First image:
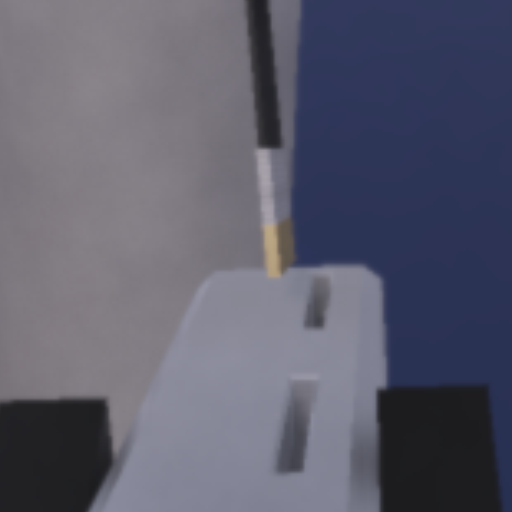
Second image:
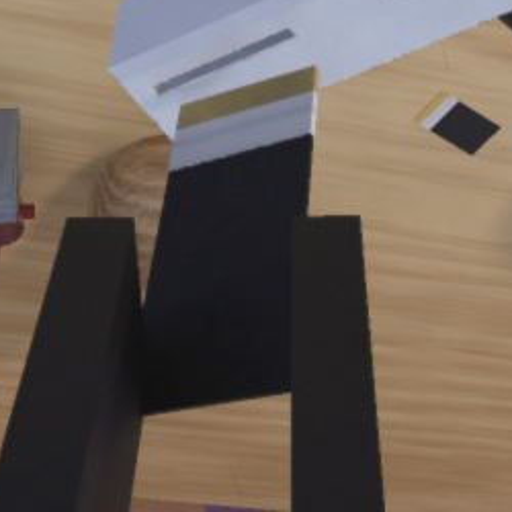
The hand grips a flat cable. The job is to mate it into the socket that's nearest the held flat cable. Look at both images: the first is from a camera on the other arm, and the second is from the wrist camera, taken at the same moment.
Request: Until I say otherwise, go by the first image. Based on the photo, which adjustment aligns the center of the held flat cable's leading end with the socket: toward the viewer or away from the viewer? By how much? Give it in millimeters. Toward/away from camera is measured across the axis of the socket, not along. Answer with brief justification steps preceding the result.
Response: The first image: tip at (282, 268), socket at (317, 298)
The second image: tip at (248, 87), socket at (221, 63)
Let g be the gap along the axis, d the offset away from the first image's camera, and s the offset to the right in the first image
s ≈ -2.9 mm
In the first image it looks 2.5 mm out along the axis: 0.98 g + 0.21 d = 2.5
In the second image it looks 3.7 mm across the axis (right is positive): -0.78 d - 0.62 s = 3.7
Solving: g = 3.1 mm, d = -2.4 mm
Answer: 2.4 mm away
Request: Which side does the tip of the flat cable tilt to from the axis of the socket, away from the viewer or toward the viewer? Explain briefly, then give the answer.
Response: If it were straight, the flat cable would be seen about 79° from end-on
It's seen about 87° from end-on
Its rear end leans 87 - 79 = 8° away from the viewer, so its tip points toward the viewer
Answer: toward
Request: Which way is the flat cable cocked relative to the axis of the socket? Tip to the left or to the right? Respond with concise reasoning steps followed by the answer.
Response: Tip at (282, 268)
20 mm back along its center line: (260, 32)
If it were straight, that would be at (272, 31)
The difference has a component of 12.1 px to the left
At about 11.27 px/mm, that's 12.1 / 11.27 = 1.1 mm
Its rear end leans asin(1.1 / 20) = 3° that way, so its tip points to the right
Answer: right
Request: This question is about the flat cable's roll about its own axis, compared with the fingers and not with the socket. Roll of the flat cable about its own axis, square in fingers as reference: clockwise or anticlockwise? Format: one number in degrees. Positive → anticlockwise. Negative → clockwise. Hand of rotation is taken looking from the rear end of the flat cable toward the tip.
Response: 29
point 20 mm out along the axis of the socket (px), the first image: (307, 63)
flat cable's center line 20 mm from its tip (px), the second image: (228, 230)
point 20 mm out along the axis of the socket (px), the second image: (212, 189)
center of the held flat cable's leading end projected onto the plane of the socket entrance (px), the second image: (248, 70)
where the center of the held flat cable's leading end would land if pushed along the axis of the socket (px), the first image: (284, 306)
